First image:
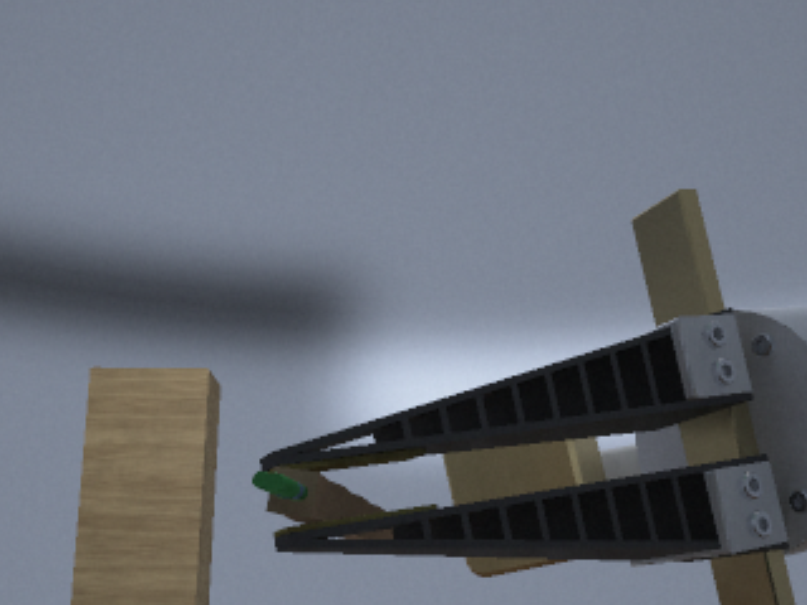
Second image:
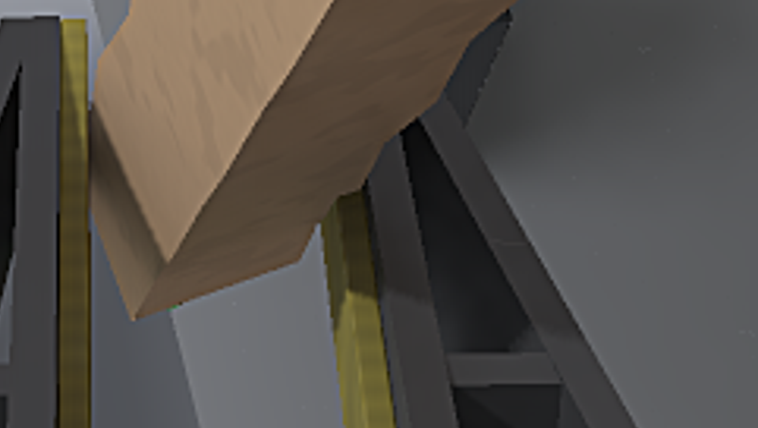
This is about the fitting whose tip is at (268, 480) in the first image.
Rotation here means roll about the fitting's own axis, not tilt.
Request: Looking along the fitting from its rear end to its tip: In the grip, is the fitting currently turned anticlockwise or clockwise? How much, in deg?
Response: anticlockwise, 19 degrees

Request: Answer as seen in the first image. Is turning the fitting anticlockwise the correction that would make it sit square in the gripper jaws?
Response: yes

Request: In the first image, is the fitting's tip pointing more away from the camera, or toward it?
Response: toward
